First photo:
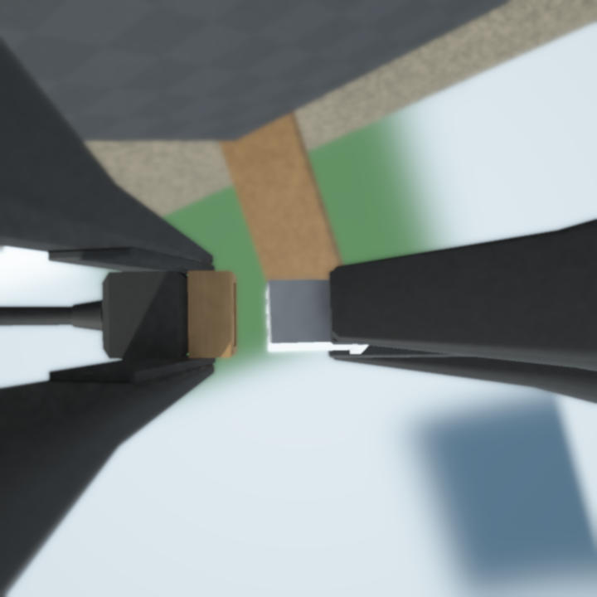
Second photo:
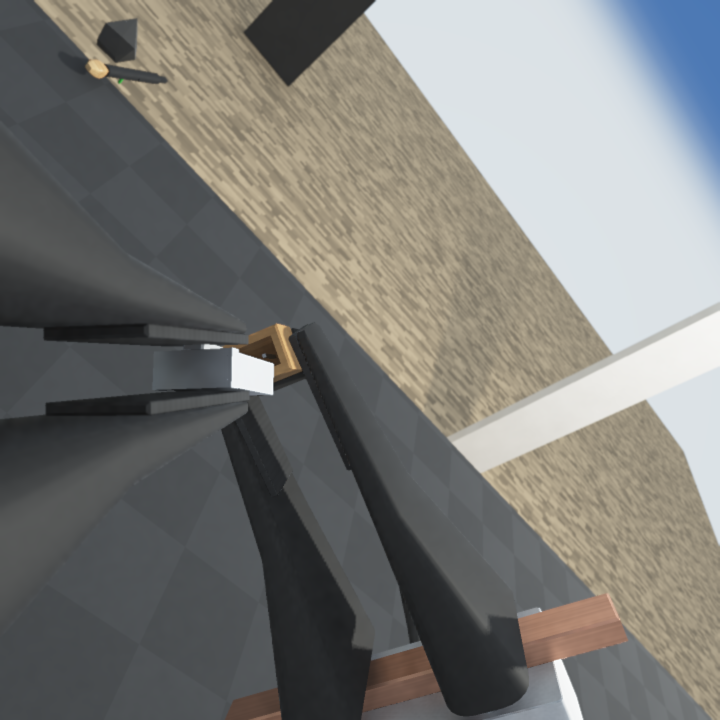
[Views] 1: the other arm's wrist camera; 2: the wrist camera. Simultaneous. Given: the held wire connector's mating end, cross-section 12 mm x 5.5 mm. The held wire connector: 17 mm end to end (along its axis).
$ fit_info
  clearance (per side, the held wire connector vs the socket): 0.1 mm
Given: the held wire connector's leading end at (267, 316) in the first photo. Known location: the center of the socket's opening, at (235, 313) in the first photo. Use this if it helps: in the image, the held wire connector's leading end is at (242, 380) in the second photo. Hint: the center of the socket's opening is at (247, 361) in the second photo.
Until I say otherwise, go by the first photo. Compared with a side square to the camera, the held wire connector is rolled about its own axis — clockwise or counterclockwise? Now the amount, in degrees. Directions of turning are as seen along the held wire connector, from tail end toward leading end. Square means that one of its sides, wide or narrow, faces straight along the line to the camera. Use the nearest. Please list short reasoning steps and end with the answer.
Across its leading end, its midline runs from (266, 285) to (268, 347)
Square to the camera, that would run from (266, 283) to (268, 349)
So it's rolled about 19° clockwise
So: clockwise, 19 degrees
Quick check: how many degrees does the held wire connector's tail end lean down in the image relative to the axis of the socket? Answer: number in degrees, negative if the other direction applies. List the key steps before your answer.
Leading end at (267, 316)
10 mm back along its center line: (321, 315)
If it were straight, that would be at (322, 315)
The difference has a component of 0.3 px up in the image
At about 5.43 px/mm, that's 0.3 / 5.43 = 0.1 mm
Its tail end leans asin(0.1 / 10) = 1° that way, so its leading end points down in the image
So: -1
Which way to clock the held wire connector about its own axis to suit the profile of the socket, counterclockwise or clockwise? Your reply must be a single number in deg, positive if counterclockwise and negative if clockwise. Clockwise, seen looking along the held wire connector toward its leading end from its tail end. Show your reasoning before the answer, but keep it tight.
Across its leading end, its midline runs from (266, 285) to (268, 347)
Matched to the socket, that would run from (267, 283) to (268, 349)
So it's rolled about 19° clockwise
So: +19
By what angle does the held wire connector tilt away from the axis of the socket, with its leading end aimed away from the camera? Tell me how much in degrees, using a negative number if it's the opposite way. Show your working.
If it were straight, the held wire connector would be seen about 88° from end-on
It's seen about 94° from end-on
Its tail end leans 94 - 88 = 6° away from the camera, so its leading end points towards the camera
So: -6
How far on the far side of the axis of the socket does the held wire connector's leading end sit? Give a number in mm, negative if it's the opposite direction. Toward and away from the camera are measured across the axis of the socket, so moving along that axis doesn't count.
-4.1
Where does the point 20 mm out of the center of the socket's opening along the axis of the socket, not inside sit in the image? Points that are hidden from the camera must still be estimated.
(339, 312)
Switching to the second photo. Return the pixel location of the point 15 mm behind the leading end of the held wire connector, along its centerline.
(200, 370)
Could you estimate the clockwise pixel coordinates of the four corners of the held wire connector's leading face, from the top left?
(213, 366), (274, 364), (273, 394), (212, 396)
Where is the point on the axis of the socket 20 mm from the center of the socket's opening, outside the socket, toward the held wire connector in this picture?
(196, 357)
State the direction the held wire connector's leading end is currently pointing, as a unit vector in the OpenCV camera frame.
[0.26, 0.11, 0.96]
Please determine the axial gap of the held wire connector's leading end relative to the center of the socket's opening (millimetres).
6.3 mm
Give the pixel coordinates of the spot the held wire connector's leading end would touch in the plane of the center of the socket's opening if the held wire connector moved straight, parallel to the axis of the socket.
(256, 380)
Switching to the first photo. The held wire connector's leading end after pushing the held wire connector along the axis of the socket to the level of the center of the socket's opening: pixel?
(232, 316)
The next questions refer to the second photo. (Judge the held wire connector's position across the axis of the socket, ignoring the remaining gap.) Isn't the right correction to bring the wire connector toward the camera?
No
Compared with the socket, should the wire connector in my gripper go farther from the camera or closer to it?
It should go farther from the camera.
